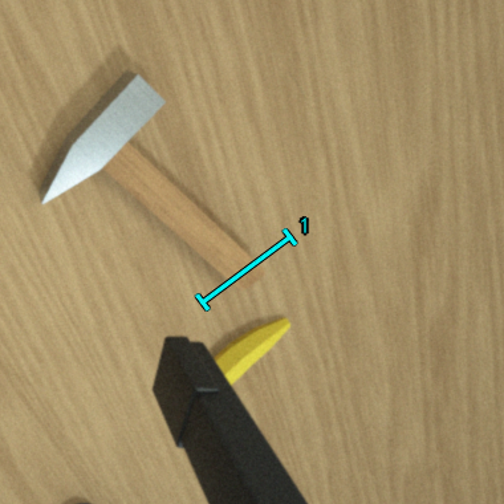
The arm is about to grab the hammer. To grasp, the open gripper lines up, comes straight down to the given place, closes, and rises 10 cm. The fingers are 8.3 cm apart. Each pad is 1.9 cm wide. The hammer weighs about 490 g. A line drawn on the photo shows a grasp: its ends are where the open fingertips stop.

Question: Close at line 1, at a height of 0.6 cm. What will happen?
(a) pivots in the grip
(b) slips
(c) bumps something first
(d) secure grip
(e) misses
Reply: a
